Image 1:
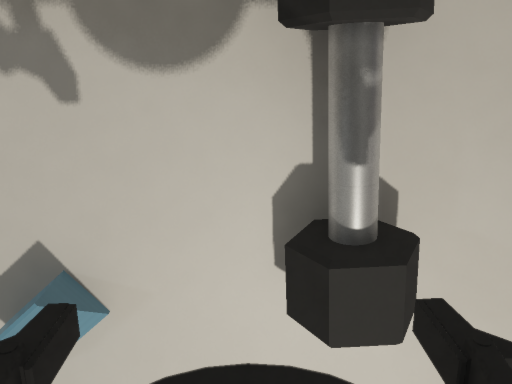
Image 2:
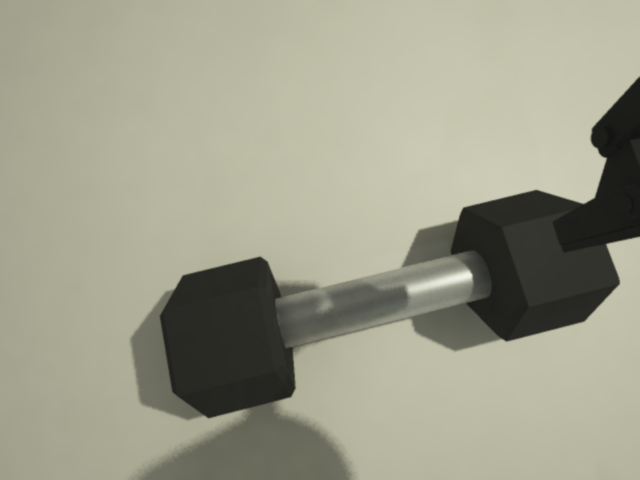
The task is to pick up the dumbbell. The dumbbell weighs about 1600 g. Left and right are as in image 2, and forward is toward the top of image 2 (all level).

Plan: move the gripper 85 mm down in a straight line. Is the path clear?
No
